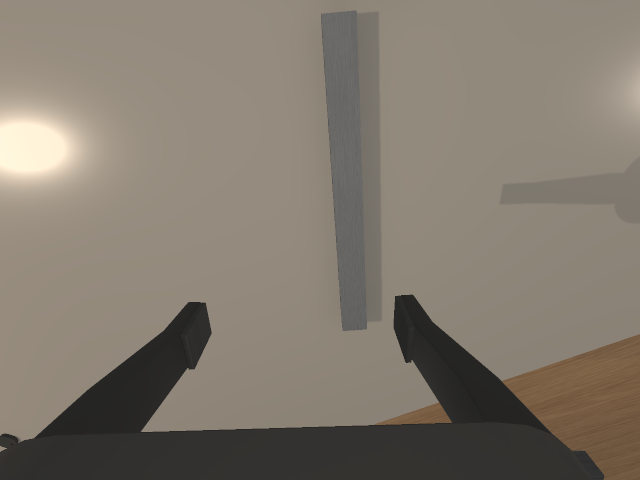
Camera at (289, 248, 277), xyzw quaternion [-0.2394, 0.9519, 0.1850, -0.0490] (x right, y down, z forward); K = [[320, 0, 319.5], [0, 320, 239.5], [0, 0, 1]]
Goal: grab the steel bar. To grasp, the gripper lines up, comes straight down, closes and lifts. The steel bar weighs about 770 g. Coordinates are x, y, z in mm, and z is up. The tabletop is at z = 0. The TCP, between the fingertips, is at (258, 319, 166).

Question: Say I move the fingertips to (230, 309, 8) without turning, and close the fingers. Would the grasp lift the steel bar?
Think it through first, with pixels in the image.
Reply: Open fingertips: (300, 213) and (387, 210)
Their height above the table: 8 mm
Way in: clear.
The fingers overlap it by 7 mm from their tips.
Width at the pads: 24 mm
Once gripped, the pads press on it head-on.
Weight: about 770 g
Center of mass: (347, 198), 12 mm horizontally from the middle of where it's gripped
The pads can hold that.
Answer: Yes.
